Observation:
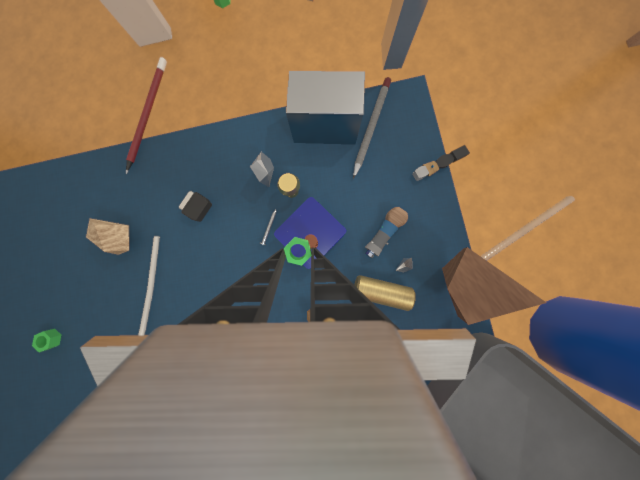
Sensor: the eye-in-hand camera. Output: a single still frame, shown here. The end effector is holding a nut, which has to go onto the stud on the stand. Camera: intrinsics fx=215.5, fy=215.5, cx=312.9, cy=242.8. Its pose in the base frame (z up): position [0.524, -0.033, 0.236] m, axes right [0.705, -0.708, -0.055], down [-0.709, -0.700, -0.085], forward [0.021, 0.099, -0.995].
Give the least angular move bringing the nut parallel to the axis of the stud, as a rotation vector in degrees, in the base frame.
[-12, 7, 0]
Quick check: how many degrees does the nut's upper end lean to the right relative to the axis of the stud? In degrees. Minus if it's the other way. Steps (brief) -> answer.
Lower end at (298, 249)
10 mm back along its center line: (297, 252)
If it were straight, that would be at (297, 249)
The difference has a component of 0.7 px to the right
At about 1.28 px/mm, that's 0.7 / 1.28 = 0.5 mm
Its upper end leans asin(0.5 / 10) = 3° that way, so its lower end points to the left
Answer: 3
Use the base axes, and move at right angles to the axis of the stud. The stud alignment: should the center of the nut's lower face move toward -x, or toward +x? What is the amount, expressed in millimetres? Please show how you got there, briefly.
Move to the right ≈ 9.0 mm, along [0.71, -0.71, 0.00]
Move toward the bottom of the picture ≈ -8.3 mm, along [-0.71, -0.71, 0.00]
x: 9.0 × 0.71 + -8.3 × -0.71 = 12.3 mm
Answer: +x, 12.3 mm
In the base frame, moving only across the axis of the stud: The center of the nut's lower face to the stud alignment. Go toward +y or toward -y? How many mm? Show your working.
Move to the right ≈ 9.0 mm, along [0.71, -0.71, 0.00]
Move toward the bottom of the picture ≈ -8.3 mm, along [-0.71, -0.71, 0.00]
y: 9.0 × -0.71 + -8.3 × -0.71 = -0.5 mm
Answer: -y, 0.5 mm
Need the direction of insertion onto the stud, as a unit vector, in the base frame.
[0.00, 0.00, -1.00]
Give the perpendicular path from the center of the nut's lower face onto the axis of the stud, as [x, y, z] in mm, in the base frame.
[12.3, -0.5, 0.0]
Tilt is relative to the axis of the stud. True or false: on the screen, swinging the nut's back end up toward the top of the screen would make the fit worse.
False
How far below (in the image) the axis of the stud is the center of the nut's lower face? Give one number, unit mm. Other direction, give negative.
8.3
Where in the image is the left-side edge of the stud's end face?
(304, 241)
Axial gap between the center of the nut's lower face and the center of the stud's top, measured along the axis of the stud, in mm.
Hard to tell when looking along the axis: about 0 to 15 mm. A look from the side would help.
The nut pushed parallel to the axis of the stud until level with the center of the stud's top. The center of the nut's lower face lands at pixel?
(300, 250)
